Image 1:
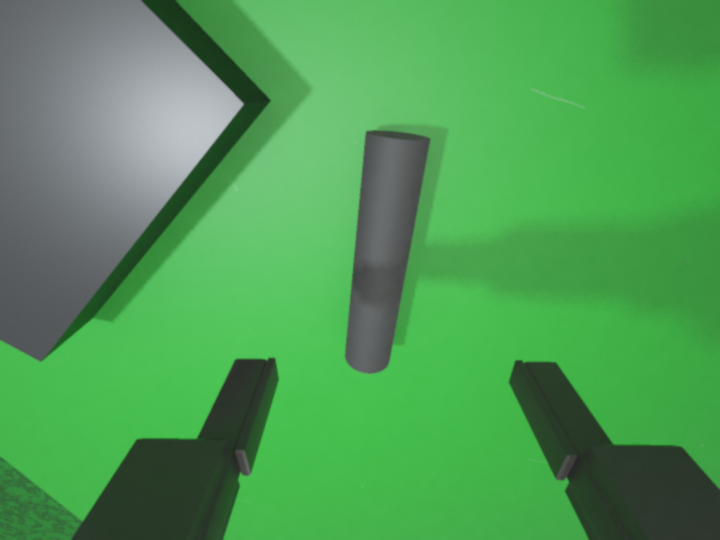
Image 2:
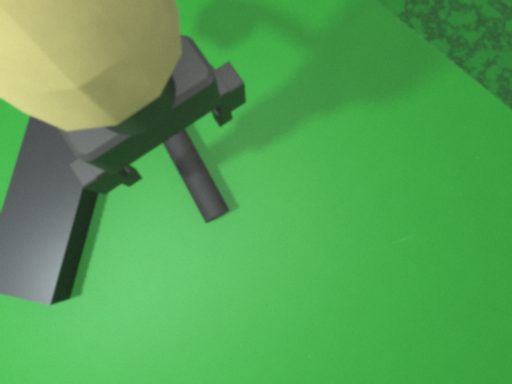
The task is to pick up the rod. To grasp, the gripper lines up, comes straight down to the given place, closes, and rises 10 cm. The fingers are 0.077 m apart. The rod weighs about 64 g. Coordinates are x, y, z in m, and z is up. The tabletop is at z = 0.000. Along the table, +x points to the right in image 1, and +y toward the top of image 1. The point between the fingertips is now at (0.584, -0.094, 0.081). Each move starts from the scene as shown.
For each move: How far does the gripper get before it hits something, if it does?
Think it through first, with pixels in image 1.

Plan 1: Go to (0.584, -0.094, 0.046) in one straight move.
Path of the gripper's tip: (393, 369) to (387, 307)
Height above the table: 0.081 m to 0.046 m
Nothing is in the way.
Answer: All the way

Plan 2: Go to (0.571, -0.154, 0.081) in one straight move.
Path of the gripper's tip: (393, 369) to (354, 475)
Height above the table: 0.081 m to 0.081 m
Nothing is in the way.
Answer: All the way

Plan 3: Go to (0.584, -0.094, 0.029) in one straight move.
Path of the gripper's tip: (393, 369) to (385, 286)
Height above the table: 0.081 m to 0.029 m
Nothing is in the way.
Answer: All the way
